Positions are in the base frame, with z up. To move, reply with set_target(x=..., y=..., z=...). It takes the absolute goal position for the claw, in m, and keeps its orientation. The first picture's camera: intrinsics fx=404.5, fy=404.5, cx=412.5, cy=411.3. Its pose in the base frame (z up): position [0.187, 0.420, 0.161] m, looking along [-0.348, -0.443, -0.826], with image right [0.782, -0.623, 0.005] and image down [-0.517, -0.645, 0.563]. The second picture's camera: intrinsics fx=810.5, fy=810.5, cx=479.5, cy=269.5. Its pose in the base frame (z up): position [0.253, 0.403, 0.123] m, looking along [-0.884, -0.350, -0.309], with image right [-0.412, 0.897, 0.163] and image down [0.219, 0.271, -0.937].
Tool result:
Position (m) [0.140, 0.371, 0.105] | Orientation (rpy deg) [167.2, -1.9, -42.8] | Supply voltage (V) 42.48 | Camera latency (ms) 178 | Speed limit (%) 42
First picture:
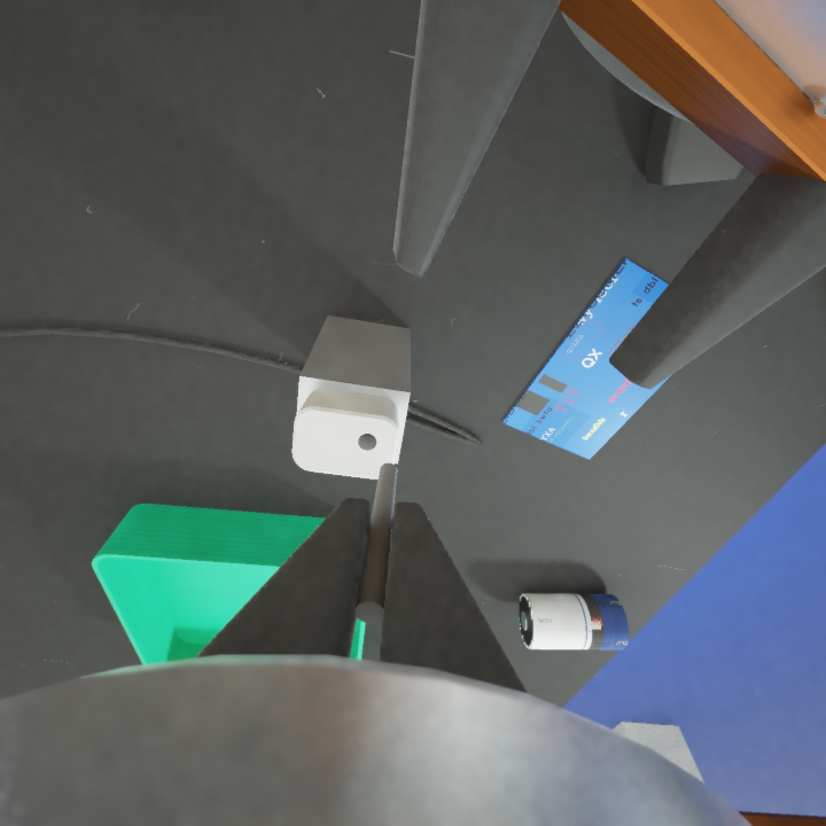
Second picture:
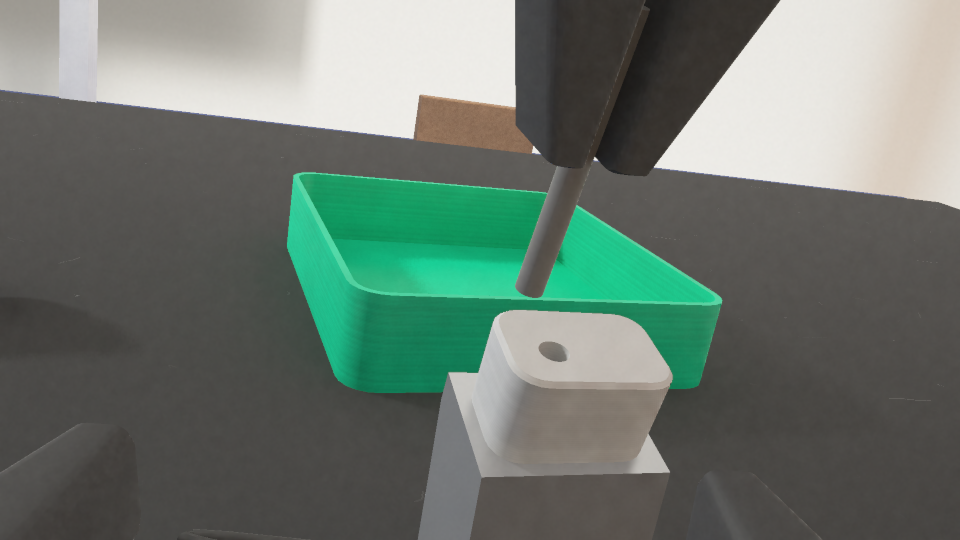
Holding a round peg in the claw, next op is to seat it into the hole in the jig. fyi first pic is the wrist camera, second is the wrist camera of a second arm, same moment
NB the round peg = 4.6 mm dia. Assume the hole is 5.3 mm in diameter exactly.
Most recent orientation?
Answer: [167.2, -1.9, -42.8]
